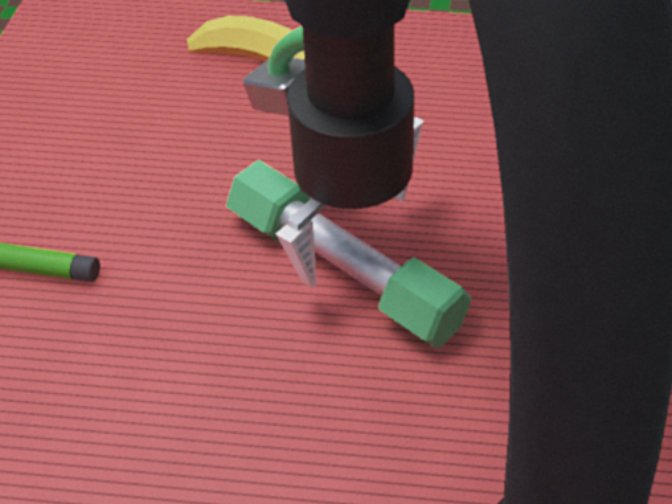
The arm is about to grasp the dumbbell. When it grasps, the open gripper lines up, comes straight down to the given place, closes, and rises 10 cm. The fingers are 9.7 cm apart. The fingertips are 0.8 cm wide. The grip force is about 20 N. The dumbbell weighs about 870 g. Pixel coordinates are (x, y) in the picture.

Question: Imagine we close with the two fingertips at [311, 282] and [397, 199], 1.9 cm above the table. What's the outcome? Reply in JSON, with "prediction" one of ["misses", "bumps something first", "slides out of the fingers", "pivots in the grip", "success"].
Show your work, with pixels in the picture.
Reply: Way in: clear.
The fingers overlap it by 1.3 cm from their tips.
Width at the pads: 2.3 cm
Once gripped, the pads press on it head-on.
Weight: about 870 g
Center of mass: [343, 249], 0.0 cm horizontally from the middle of where it's gripped
The pads can hold that.
Answer: {"prediction": "success"}
